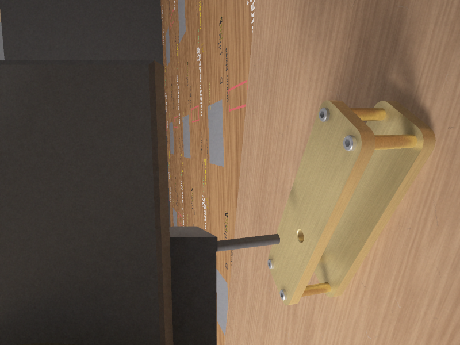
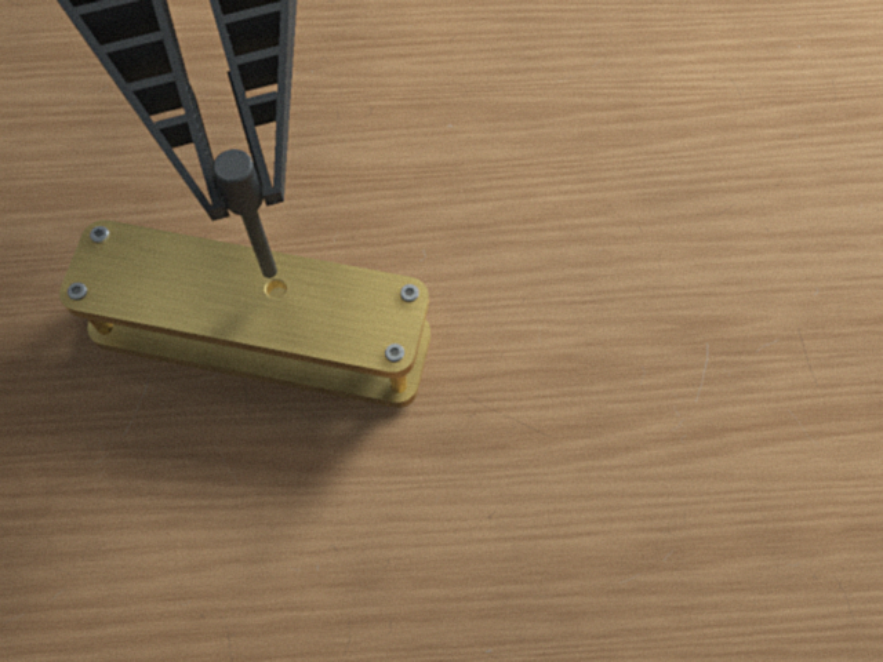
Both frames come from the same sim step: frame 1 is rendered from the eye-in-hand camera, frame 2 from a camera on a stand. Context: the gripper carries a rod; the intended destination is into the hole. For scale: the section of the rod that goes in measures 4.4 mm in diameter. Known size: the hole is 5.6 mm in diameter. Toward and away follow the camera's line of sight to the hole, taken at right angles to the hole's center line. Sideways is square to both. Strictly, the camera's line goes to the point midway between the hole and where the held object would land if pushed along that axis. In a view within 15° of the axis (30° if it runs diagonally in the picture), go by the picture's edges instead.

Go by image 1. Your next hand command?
It's lined up and straight, so push it straight in.
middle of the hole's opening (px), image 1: (300, 236)
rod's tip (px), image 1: (277, 238)
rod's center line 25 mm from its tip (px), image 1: (223, 245)
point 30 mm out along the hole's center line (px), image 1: (237, 243)
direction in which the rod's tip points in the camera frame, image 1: [0.96, -0.06, 0.28]
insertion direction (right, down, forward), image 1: [0.96, -0.05, 0.29]
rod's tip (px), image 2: (269, 271)
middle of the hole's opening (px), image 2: (275, 288)
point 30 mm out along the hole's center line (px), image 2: (257, 238)
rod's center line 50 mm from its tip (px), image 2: (235, 175)
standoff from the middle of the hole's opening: 11 mm
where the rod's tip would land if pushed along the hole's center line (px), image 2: (275, 288)
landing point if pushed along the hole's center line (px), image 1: (300, 236)
